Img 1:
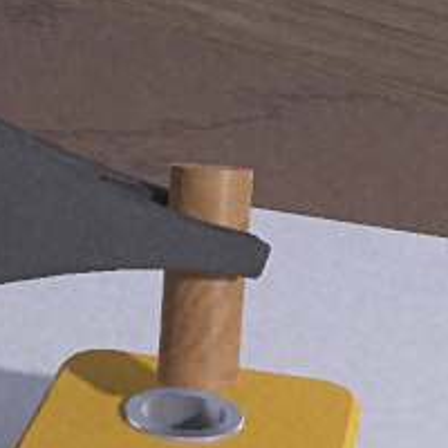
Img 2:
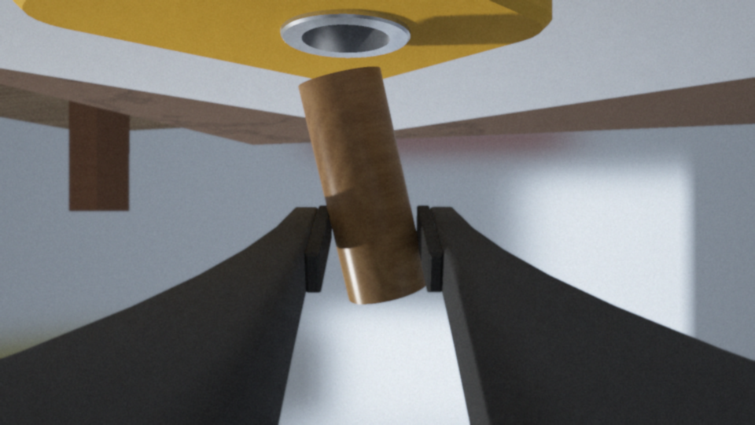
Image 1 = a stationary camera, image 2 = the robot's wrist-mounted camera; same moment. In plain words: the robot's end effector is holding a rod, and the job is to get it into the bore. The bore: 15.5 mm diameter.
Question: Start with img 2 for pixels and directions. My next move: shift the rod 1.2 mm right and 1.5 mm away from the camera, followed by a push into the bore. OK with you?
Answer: No. That move goes the wrong way. Tilt the rod's back end 13° left and 6° towards the camera, pivoting on its tip. Shift the rod 1.2 mm right and 1.5 mm towards the camera. Then push it straight in.
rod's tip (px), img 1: (197, 382)
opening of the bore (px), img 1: (184, 412)
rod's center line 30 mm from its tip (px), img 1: (208, 220)
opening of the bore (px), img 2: (345, 39)
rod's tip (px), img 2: (339, 77)
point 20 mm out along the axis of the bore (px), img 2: (345, 153)
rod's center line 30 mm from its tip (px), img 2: (376, 239)
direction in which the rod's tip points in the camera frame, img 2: [-0.22, -0.97, -0.12]
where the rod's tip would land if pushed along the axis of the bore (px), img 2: (339, 42)
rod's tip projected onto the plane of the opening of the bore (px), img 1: (194, 413)
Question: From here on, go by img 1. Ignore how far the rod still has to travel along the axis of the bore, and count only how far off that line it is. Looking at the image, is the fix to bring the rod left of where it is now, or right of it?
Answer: The fix is to bring it left.
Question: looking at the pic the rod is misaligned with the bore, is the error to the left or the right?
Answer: to the right
